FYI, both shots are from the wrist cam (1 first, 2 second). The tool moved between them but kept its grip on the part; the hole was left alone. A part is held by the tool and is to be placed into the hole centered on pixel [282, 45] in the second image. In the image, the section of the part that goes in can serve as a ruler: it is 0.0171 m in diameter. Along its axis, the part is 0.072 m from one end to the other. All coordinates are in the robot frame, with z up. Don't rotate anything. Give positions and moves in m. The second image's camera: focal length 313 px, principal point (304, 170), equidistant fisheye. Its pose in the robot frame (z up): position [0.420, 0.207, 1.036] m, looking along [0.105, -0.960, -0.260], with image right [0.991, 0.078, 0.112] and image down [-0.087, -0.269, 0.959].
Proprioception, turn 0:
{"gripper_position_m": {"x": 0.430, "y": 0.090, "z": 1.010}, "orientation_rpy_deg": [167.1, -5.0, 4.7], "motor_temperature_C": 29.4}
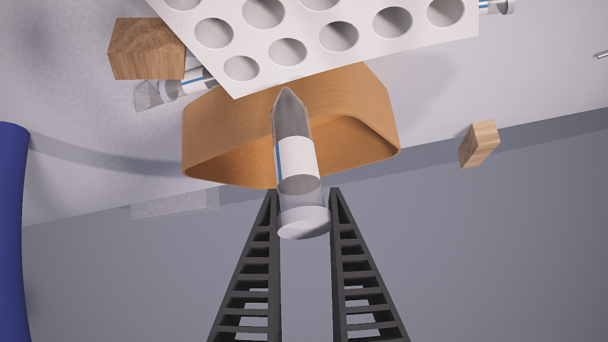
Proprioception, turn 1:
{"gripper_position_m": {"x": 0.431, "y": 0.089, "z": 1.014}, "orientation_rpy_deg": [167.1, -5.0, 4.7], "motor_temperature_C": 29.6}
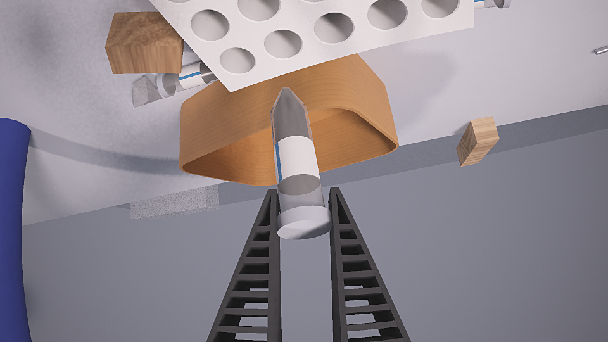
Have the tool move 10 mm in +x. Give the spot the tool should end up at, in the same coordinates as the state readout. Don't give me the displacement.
{"x": 0.441, "y": 0.089, "z": 1.014}
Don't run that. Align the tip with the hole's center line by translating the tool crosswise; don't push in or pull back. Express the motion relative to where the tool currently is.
{"x": -0.002, "y": 0.019, "z": -0.004}
